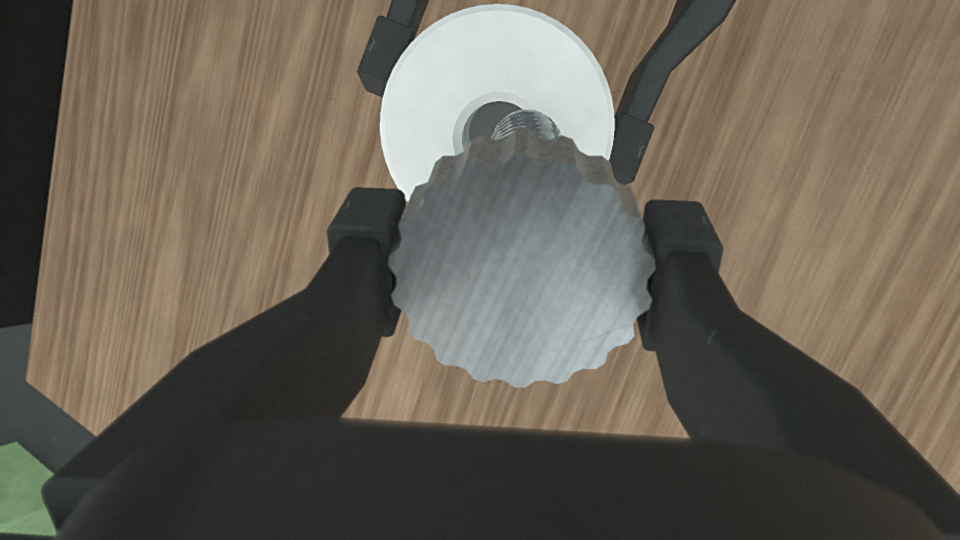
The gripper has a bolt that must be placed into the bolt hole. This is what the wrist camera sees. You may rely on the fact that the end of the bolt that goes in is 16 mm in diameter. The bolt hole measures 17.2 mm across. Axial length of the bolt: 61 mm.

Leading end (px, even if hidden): (526, 143)
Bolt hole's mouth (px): (499, 140)
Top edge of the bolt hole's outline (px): (499, 101)
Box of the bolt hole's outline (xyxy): [461, 101, 537, 178]
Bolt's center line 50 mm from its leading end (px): (521, 247)
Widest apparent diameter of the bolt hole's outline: 77 px
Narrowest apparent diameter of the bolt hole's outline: 75 px
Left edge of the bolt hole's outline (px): (461, 140)
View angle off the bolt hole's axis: 4 degrees
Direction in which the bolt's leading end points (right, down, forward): [0.07, -0.49, 0.87]
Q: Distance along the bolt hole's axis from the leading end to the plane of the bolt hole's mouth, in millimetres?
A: Unclear from nearly end-on: about 1 to 18 mm. A side view would help.
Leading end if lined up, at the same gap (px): (498, 141)
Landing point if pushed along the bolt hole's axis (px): (526, 141)
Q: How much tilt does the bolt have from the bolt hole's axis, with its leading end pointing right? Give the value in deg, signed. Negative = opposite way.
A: 2
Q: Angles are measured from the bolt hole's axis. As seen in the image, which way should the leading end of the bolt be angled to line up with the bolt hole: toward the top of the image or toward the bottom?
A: bottom
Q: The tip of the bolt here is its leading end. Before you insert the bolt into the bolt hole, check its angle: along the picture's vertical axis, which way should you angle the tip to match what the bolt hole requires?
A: Down
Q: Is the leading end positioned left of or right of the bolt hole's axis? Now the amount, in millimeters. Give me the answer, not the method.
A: Right, 6.1 mm
